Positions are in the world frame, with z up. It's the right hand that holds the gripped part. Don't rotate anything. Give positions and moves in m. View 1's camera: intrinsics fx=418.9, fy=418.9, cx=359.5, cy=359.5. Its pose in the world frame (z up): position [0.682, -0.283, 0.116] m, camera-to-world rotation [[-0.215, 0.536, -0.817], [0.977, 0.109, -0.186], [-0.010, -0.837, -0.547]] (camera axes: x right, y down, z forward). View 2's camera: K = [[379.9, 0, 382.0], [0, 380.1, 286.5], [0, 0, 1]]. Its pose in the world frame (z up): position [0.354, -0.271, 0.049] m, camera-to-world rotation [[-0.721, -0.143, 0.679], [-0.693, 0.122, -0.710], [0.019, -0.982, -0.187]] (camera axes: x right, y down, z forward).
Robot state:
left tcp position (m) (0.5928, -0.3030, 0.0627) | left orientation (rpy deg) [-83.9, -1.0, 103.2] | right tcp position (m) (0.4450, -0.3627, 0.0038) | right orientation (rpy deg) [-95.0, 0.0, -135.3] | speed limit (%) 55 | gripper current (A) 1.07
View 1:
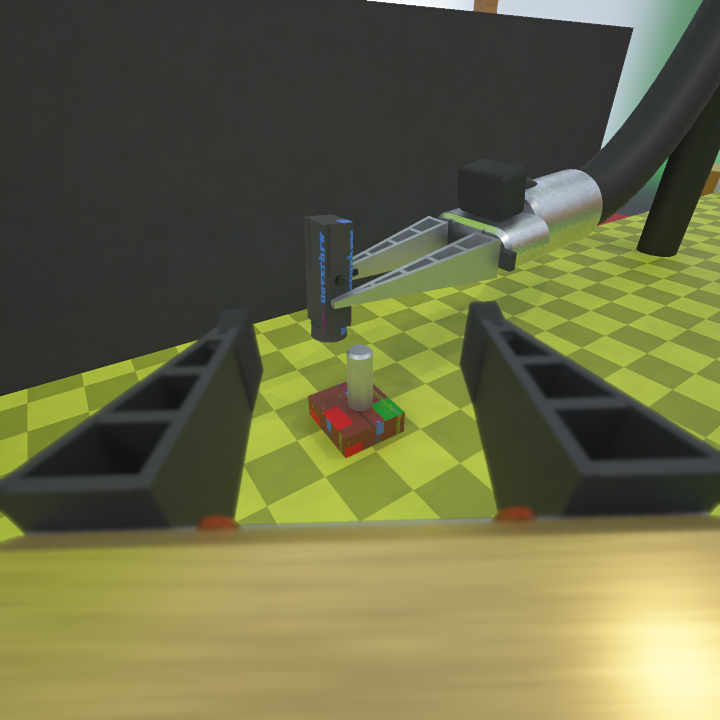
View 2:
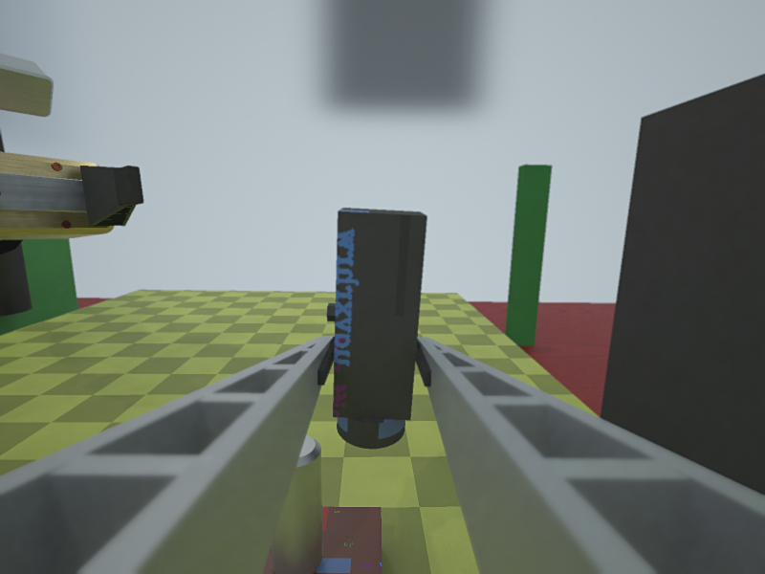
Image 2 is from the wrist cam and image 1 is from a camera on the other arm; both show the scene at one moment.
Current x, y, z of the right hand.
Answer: (0.4450, -0.3627, 0.0038)
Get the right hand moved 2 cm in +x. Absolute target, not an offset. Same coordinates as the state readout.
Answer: (0.4650, -0.3627, 0.0038)
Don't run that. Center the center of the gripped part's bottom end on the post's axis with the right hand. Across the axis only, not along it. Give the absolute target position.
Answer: (0.4570, -0.3386, 0.0038)
